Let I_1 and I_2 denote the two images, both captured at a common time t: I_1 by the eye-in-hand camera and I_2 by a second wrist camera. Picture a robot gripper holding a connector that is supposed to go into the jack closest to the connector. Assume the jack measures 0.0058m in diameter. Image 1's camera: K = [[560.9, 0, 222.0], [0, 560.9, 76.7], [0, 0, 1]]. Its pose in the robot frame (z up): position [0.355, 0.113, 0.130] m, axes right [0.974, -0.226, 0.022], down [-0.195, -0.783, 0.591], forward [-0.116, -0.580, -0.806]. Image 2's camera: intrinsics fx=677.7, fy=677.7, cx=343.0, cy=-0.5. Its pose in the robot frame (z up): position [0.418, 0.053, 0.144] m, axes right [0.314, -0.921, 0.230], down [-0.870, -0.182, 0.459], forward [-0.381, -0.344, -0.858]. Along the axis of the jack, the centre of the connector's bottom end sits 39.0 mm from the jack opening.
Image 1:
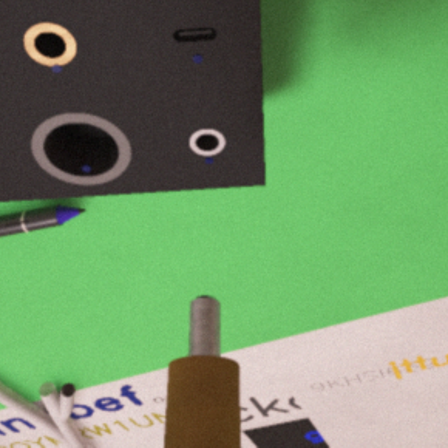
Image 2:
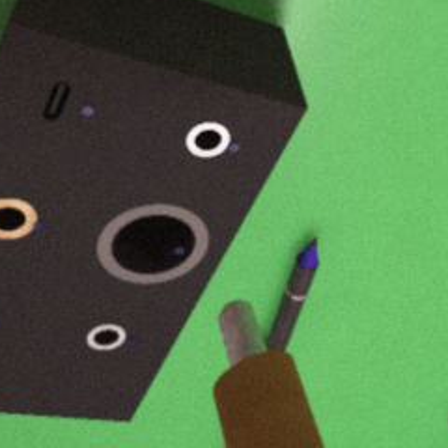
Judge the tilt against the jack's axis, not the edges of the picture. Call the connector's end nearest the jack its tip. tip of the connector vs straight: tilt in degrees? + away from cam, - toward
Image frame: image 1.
-12°

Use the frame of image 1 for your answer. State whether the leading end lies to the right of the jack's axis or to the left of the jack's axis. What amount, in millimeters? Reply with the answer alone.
0.4 mm left

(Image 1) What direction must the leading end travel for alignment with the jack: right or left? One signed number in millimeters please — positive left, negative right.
-0.4

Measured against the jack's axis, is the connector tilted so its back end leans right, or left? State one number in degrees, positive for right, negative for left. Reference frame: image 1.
-1

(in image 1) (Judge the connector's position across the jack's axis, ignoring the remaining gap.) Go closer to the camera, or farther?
Closer.

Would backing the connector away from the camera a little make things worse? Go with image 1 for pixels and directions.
Yes

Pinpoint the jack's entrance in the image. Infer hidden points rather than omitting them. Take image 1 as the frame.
(207, 142)

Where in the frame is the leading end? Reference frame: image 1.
(205, 299)

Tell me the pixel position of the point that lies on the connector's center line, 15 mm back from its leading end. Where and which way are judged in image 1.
(203, 392)

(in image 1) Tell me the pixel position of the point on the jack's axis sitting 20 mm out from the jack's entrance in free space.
(207, 209)

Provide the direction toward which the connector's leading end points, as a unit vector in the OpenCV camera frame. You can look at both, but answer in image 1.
[0.00, -0.74, 0.67]

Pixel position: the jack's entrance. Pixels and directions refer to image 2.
(208, 139)

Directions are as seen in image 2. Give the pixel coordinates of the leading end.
(233, 307)

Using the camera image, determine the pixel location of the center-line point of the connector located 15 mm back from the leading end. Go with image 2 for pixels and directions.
(262, 405)

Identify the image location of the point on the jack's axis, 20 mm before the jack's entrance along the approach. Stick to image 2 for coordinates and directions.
(214, 212)

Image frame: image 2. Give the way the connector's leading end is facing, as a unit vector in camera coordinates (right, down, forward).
[-0.38, -0.54, 0.75]

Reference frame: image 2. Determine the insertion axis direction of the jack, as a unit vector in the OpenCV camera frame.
[-0.23, -0.46, 0.86]

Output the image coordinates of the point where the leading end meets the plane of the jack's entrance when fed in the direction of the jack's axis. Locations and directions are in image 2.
(216, 144)

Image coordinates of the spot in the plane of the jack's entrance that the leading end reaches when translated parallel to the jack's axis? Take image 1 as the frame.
(205, 148)

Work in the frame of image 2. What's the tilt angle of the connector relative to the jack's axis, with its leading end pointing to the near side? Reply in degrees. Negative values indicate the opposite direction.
+7
